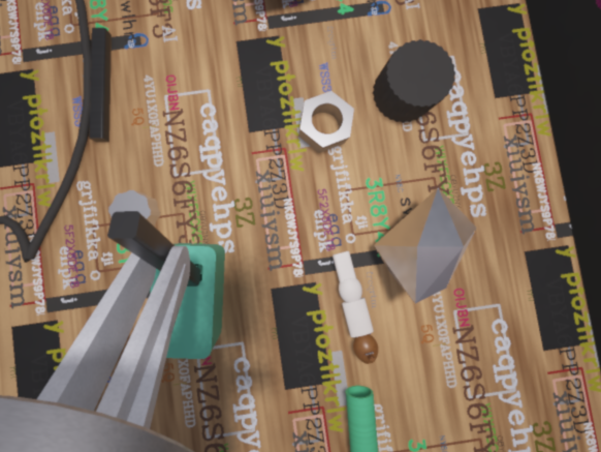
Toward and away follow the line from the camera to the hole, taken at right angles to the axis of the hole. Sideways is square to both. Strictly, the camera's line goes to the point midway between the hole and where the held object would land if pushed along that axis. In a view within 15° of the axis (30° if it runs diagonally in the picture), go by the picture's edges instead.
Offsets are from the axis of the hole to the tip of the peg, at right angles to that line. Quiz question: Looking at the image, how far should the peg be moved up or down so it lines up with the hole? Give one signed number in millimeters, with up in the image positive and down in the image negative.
+1.5 mm
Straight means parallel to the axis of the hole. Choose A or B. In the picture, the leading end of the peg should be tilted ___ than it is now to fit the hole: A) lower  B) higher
B
